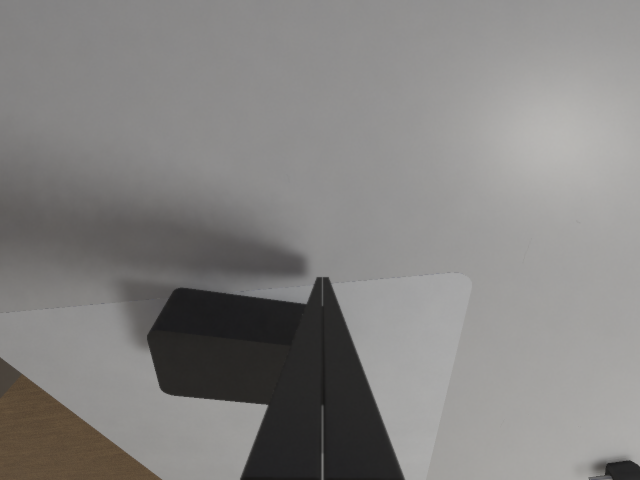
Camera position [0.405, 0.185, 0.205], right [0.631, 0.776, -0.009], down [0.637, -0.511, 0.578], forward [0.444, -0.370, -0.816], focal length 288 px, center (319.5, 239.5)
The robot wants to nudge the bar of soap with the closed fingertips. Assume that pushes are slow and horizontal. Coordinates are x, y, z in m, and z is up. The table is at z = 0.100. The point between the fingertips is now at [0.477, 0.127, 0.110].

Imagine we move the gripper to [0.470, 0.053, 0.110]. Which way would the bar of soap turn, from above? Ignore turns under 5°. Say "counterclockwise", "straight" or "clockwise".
counterclockwise
